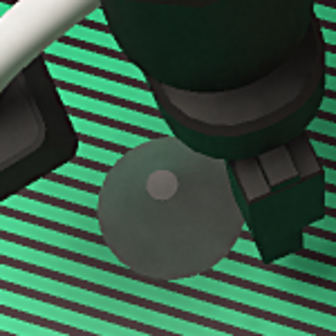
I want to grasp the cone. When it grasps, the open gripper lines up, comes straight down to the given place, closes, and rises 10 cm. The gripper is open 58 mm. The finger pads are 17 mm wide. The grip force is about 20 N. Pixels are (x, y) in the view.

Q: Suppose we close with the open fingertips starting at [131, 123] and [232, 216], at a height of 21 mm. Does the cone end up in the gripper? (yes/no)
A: no
